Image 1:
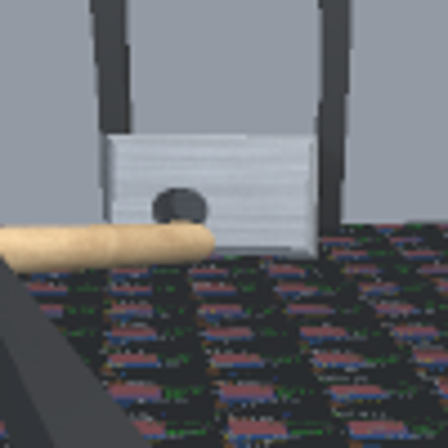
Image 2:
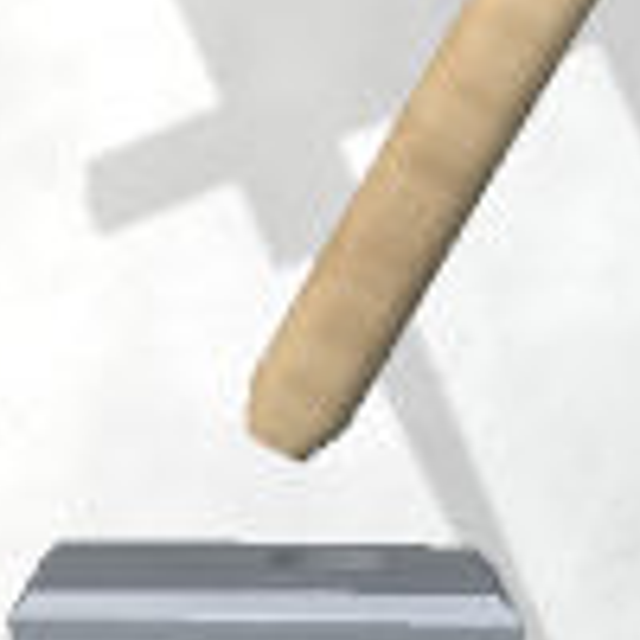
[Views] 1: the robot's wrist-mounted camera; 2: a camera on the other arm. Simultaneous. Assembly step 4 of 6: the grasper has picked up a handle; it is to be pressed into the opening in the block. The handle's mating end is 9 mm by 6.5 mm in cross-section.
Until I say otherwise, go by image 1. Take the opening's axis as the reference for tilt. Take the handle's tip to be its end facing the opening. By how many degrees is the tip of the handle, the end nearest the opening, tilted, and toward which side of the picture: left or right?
28.1° to the right
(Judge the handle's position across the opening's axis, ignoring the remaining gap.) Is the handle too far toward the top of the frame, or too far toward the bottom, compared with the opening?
Too far toward the bottom
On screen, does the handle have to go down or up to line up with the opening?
Up
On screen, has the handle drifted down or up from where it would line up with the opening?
Down
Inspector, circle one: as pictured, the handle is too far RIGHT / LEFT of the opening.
Right
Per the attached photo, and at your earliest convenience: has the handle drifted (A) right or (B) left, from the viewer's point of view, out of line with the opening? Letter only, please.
A
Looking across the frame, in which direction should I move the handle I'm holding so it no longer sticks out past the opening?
To the left.
